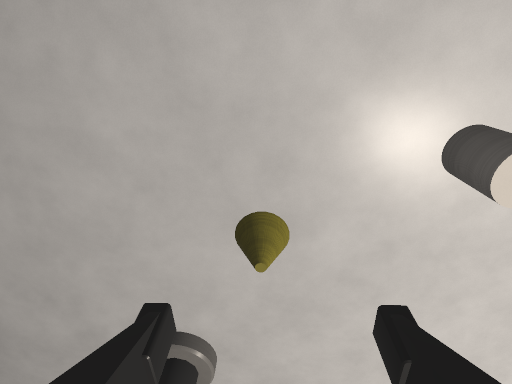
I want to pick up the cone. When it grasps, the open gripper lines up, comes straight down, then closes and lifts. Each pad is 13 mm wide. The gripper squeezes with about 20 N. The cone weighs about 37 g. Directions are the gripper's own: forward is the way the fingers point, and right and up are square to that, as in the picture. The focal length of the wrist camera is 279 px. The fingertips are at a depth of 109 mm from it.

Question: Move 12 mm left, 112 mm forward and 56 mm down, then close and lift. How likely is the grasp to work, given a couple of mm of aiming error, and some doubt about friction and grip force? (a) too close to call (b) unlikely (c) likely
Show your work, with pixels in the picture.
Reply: Open fingertips: (211, 255) and (304, 255)
Their height above the table: 37 mm
Way in: clear.
The fingers overlap it by 10 mm from their tips.
Width at the pads: 18 mm
Once gripped, the pads press on it about 25° from head-on.
Weight: about 37 g
Center of mass: (261, 244), 3 mm horizontally from the middle of where it's gripped
The pads can hold that.
Answer: c

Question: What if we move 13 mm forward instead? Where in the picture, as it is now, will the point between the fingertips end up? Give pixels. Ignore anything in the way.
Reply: (272, 293)

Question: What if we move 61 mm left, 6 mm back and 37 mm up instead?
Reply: (83, 251)

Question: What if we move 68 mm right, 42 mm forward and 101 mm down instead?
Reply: (375, 375)

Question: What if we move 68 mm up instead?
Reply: (270, 149)

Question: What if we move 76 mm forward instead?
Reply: (271, 218)

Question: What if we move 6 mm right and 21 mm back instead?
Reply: (291, 374)

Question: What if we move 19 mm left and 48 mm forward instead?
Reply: (236, 245)
